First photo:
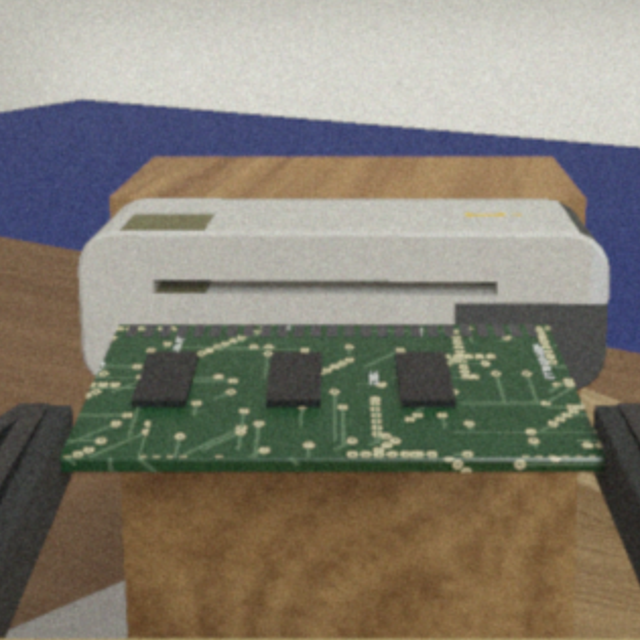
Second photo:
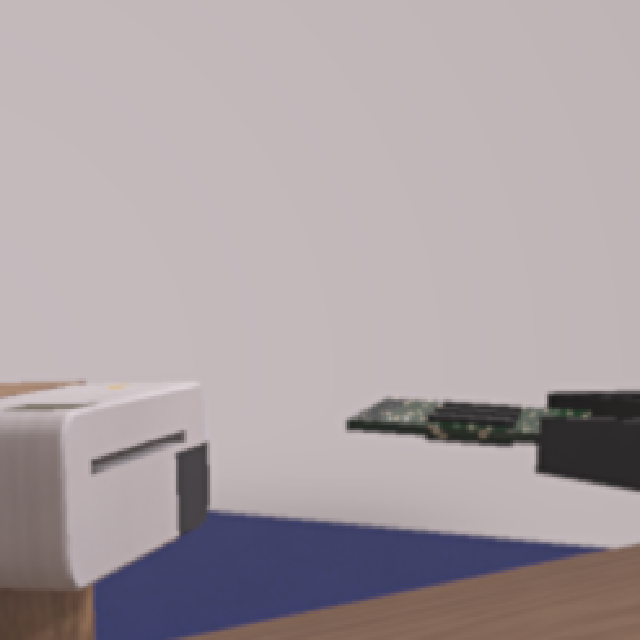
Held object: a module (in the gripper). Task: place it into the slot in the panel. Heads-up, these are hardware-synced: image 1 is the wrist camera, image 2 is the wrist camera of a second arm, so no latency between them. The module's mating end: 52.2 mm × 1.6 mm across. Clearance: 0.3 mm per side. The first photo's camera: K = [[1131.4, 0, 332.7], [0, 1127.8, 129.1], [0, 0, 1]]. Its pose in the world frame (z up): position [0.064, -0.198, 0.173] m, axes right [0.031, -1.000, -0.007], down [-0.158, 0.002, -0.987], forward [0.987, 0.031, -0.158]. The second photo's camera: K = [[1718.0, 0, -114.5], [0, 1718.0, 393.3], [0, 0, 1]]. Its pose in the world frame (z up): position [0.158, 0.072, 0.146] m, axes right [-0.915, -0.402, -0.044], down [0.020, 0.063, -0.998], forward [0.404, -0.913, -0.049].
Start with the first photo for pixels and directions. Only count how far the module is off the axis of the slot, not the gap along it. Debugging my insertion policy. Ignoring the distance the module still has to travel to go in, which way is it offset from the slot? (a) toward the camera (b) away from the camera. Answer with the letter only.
a
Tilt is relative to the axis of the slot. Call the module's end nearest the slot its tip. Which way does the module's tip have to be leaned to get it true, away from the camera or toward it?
Away
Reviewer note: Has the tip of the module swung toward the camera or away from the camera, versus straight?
The tip has swung 5° toward the camera.
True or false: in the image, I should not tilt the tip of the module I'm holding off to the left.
True
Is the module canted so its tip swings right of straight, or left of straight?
Left
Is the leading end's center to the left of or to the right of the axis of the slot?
right
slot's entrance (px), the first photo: (324, 287)
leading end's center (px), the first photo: (333, 328)
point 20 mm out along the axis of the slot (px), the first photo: (316, 331)
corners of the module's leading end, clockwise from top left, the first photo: (124, 322), (541, 322), (541, 334), (125, 334)
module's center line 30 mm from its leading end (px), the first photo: (333, 458)
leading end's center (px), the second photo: (367, 412)
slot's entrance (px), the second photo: (141, 450)
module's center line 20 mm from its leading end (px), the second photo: (508, 422)
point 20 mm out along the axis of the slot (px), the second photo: (269, 449)
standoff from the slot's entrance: 34 mm
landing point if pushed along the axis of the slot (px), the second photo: (145, 415)
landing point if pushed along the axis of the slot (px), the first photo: (343, 254)
